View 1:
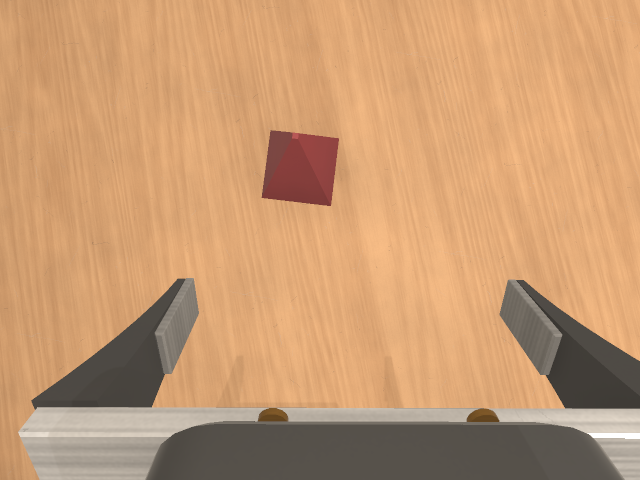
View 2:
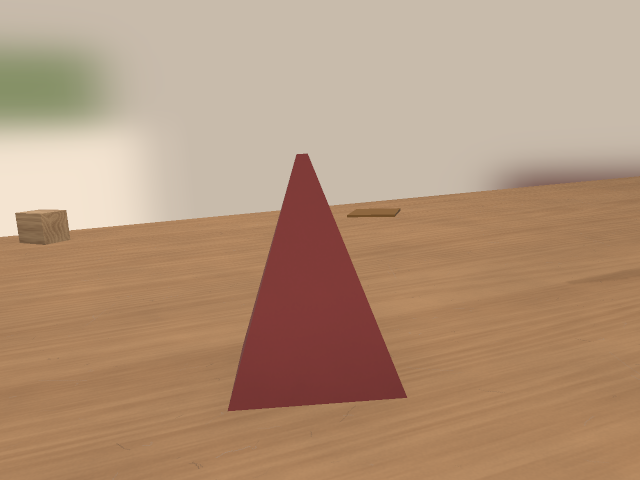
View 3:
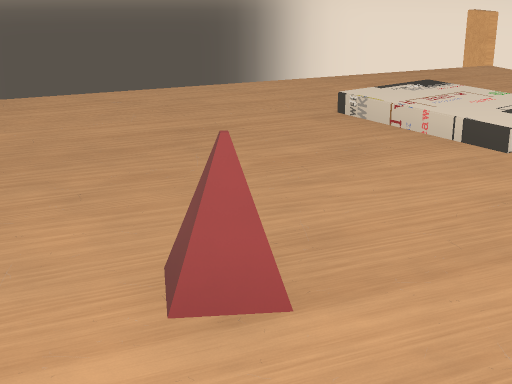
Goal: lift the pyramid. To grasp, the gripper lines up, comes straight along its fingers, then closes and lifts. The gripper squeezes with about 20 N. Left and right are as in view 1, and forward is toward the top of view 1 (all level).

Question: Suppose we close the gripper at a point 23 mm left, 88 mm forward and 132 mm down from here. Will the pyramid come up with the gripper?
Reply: Yes.
